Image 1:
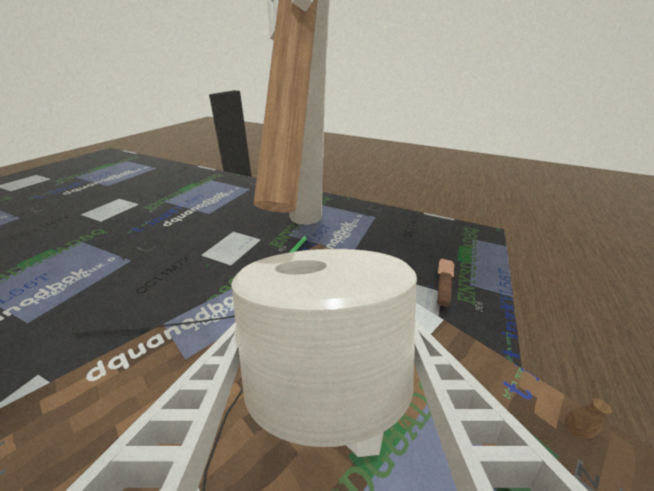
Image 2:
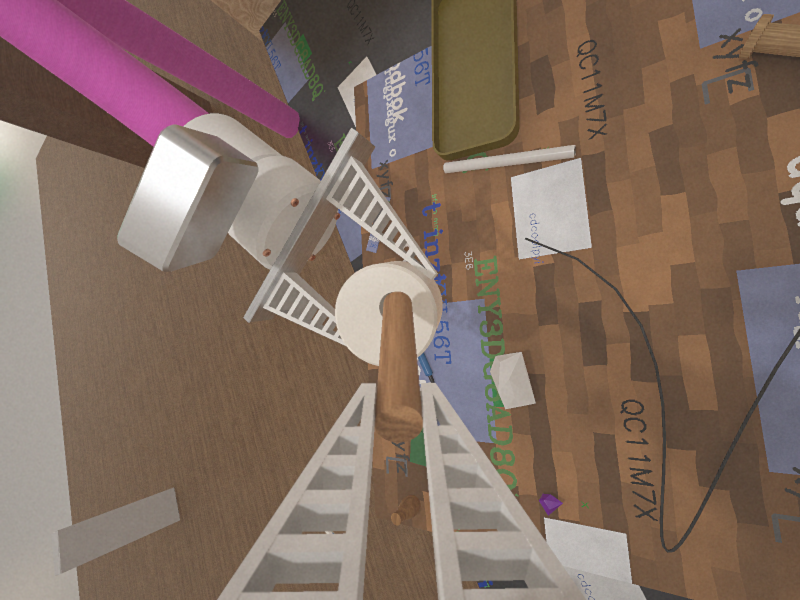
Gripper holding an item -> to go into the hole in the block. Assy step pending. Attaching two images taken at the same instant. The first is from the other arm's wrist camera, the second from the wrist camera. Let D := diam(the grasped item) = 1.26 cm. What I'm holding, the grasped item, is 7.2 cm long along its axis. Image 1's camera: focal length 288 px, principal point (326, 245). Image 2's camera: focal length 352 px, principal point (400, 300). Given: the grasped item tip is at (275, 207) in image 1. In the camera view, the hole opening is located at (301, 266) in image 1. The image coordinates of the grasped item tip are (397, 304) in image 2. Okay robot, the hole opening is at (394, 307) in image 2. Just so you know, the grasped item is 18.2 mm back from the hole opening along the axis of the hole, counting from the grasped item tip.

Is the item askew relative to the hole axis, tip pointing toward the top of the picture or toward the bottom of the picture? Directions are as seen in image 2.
up
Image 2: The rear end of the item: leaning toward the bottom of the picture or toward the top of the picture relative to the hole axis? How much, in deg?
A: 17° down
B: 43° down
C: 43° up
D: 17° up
A
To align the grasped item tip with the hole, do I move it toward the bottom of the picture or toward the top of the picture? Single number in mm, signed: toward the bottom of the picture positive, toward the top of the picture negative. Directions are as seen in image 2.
+4.7
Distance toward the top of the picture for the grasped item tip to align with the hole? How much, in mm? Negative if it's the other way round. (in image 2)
-4.7
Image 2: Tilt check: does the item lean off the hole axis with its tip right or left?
left
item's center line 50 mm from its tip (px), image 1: (292, 55)
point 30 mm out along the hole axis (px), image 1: (295, 165)
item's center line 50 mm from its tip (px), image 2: (398, 373)
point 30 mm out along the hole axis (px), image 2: (379, 319)
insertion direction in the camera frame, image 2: [0.19, -0.14, 0.97]
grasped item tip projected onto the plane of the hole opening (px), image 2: (405, 298)
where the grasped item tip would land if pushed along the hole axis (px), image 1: (279, 266)
